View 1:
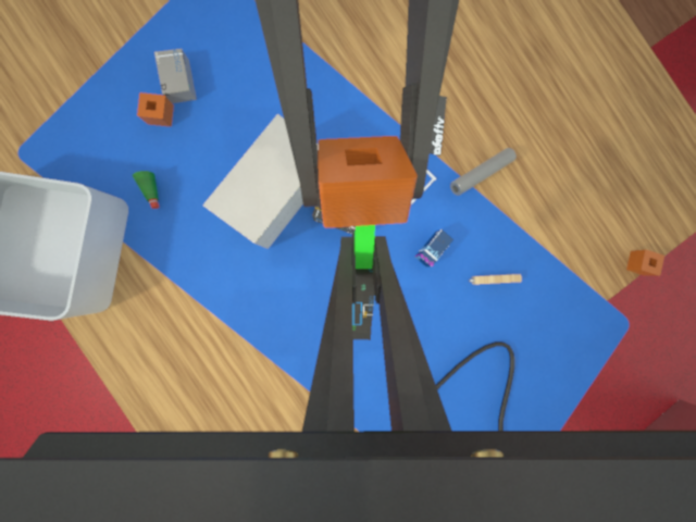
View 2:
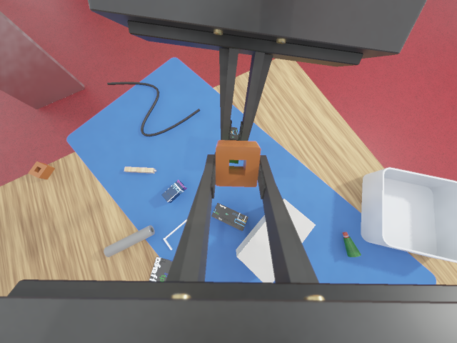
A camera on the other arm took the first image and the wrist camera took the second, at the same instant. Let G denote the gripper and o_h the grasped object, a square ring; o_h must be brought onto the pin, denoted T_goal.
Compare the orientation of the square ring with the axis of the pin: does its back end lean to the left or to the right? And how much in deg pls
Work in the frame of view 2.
0°

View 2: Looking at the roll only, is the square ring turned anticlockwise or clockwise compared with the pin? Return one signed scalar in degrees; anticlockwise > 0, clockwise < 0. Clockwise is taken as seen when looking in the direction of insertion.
6

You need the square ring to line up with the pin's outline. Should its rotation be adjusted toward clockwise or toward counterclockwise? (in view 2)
It should be adjusted toward clockwise.

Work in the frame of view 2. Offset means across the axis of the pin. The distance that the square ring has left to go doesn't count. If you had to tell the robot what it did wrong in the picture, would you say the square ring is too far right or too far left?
I'd say it's too far right.
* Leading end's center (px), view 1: (361, 200)
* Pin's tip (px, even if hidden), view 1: (365, 201)
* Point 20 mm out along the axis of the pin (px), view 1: (368, 141)
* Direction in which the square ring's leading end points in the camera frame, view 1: [0.01, 0.66, 0.75]
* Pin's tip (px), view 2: (234, 158)
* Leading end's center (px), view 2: (236, 159)
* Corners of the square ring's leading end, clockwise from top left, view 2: (217, 139), (257, 141), (253, 176), (217, 175)
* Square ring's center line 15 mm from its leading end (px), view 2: (237, 167)
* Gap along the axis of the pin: 0 mm
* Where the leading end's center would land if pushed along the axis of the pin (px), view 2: (236, 159)
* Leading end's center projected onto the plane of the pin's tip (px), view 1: (361, 201)
